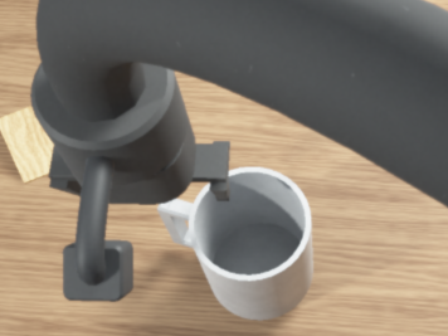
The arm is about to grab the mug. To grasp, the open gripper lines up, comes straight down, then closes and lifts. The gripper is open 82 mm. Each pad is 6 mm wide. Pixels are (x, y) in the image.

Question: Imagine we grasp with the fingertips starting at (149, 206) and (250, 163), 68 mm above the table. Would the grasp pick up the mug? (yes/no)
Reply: no
